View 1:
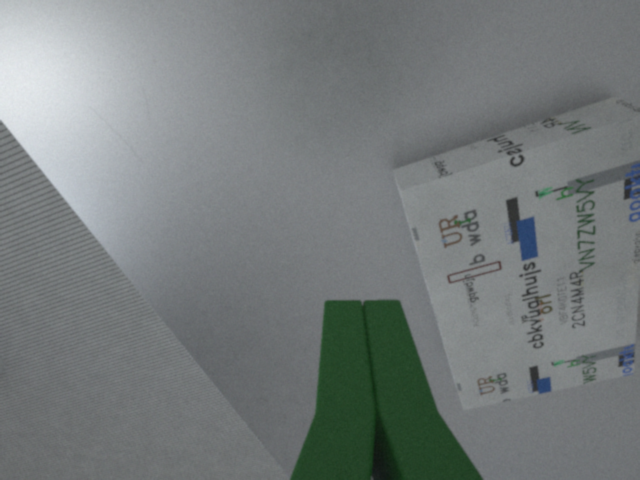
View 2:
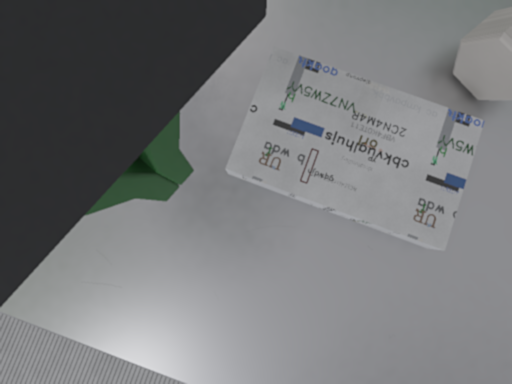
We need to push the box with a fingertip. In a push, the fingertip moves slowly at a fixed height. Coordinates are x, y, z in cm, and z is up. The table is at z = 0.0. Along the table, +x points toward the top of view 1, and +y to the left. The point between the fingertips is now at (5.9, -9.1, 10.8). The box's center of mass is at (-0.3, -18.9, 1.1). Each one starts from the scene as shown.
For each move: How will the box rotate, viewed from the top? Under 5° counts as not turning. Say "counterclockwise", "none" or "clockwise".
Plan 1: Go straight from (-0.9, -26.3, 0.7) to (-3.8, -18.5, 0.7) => clockwise
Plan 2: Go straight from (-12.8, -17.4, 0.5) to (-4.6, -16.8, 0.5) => clockwise
